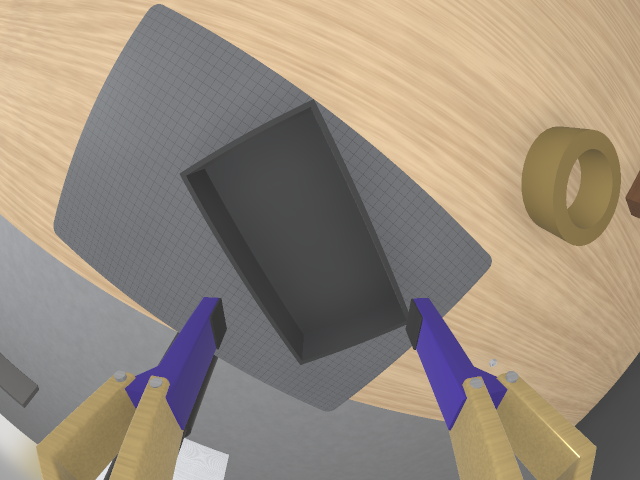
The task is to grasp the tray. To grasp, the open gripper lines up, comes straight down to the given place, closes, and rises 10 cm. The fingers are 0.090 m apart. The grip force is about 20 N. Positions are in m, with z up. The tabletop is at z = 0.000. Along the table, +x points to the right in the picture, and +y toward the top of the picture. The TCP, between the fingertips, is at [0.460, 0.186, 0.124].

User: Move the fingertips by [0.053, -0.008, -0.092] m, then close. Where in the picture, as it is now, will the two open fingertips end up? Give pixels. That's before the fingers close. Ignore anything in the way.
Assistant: [326, 254] and [437, 254]

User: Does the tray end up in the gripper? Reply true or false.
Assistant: true

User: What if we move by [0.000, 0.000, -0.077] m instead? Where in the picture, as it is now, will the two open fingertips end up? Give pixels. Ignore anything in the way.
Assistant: [253, 252] and [379, 253]

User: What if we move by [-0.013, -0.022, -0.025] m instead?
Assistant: [220, 319] and [371, 321]

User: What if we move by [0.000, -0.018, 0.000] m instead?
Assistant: [229, 341] and [403, 342]

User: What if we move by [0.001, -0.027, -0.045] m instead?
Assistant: [250, 309] and [386, 309]

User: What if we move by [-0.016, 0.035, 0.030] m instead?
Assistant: [151, 278] and [400, 283]

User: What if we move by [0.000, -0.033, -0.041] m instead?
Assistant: [248, 319] and [384, 320]

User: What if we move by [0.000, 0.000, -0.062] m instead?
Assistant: [249, 261] and [383, 262]

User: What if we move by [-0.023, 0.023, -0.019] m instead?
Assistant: [188, 255] and [359, 256]
